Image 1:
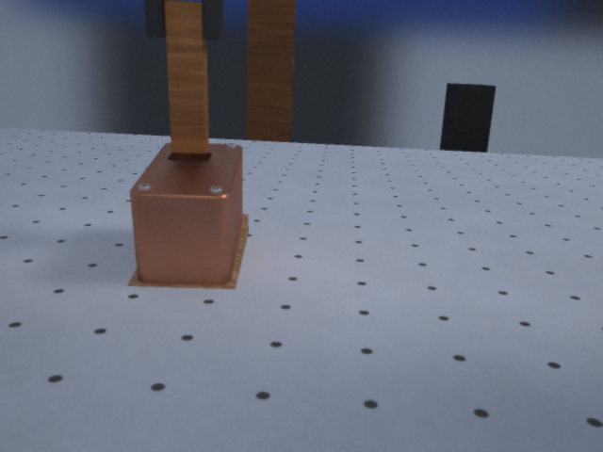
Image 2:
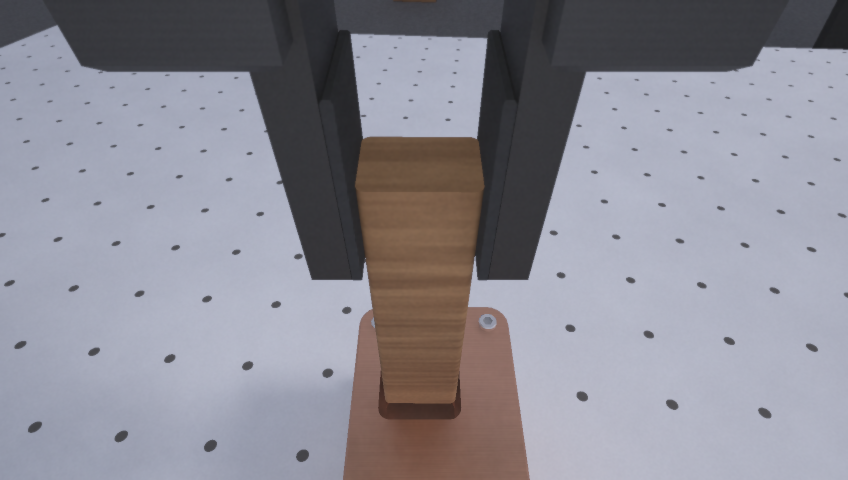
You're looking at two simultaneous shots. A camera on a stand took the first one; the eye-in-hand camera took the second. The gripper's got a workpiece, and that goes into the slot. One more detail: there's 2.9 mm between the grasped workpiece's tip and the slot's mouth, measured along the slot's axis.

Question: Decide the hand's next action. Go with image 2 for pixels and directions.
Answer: It's lined up and straight, so guide it straight in.
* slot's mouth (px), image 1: (190, 156)
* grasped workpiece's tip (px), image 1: (190, 149)
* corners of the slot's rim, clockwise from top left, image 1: (172, 151), (212, 152), (208, 161), (166, 160)
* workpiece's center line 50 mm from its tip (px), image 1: (186, 34)
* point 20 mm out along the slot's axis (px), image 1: (188, 112)
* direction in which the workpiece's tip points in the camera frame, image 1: [-0.05, 0.91, 0.41]
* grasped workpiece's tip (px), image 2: (420, 379)
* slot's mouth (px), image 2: (419, 388)
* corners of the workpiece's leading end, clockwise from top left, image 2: (387, 357), (453, 357), (455, 403), (384, 403)
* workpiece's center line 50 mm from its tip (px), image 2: (420, 230)
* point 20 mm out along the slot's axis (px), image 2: (419, 346)
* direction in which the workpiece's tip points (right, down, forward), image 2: [0.00, 0.66, 0.75]
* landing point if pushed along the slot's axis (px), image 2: (420, 385)
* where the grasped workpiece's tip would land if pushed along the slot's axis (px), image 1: (190, 155)
